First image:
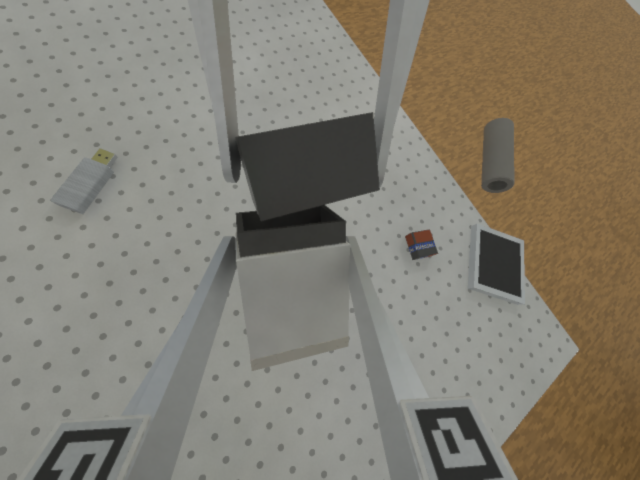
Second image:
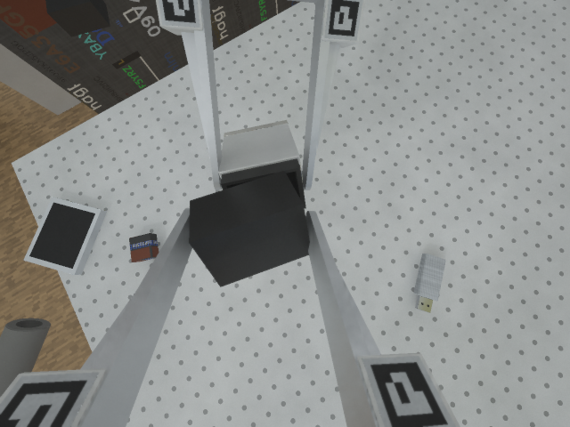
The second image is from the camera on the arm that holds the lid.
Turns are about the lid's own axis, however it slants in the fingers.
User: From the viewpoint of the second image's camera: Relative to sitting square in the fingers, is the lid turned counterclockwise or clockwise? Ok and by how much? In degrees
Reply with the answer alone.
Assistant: counterclockwise, 16°

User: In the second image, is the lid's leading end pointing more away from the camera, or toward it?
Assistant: away

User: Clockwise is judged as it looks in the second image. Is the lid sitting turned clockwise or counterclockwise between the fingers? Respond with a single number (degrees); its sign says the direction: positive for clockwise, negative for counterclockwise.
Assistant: -16
